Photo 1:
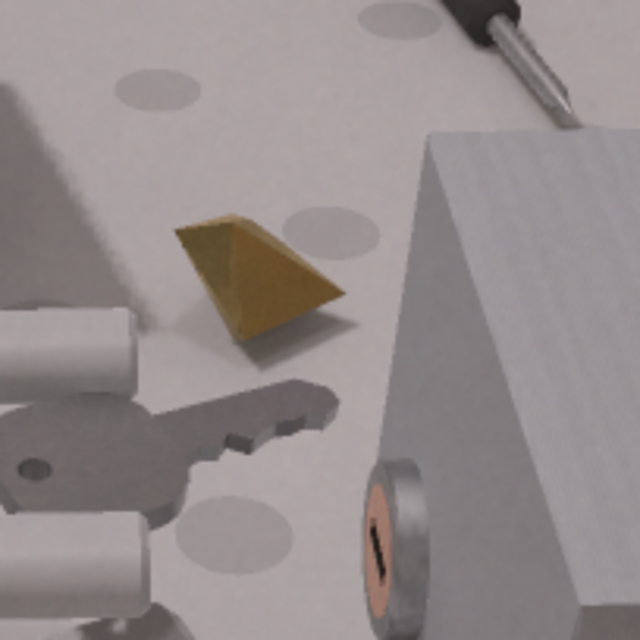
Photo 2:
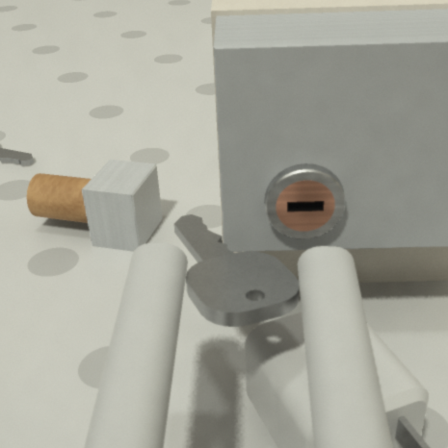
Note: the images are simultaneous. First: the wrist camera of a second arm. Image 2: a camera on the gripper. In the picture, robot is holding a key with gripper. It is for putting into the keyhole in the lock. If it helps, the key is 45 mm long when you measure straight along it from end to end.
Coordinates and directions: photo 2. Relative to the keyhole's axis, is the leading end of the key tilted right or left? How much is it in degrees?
left, 24°
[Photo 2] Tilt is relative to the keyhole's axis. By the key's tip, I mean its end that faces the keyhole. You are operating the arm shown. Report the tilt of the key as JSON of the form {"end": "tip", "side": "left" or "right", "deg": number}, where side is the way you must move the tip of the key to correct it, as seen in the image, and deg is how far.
{"end": "tip", "side": "right", "deg": 24}
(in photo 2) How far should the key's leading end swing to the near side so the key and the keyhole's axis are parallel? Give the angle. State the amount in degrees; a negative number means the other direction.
3
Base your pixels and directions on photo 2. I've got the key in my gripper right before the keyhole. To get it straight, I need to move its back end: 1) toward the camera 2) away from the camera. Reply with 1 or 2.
2
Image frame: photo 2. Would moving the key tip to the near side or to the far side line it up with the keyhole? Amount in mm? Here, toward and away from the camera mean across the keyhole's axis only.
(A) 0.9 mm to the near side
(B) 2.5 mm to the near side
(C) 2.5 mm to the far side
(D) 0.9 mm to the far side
B
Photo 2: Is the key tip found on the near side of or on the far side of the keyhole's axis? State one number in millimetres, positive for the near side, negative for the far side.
-2.5
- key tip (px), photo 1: (332, 401)
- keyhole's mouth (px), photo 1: (378, 551)
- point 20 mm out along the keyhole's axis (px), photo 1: (195, 554)
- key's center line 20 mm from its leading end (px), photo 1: (188, 440)
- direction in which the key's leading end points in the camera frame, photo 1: [0.91, -0.26, 0.33]
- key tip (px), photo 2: (186, 219)
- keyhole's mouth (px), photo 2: (305, 206)
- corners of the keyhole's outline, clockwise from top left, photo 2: (287, 201), (324, 200), (323, 210), (286, 211)
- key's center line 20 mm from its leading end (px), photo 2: (217, 256)
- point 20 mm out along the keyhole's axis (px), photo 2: (312, 251)
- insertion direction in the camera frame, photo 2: [0.00, -0.59, 0.81]
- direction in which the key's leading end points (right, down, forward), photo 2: [-0.41, -0.48, 0.78]
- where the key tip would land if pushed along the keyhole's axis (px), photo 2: (186, 217)
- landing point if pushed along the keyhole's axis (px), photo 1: (339, 401)
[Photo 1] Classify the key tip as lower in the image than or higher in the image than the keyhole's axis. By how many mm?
higher, 17.3 mm
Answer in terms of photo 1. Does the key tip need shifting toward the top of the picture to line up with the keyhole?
no
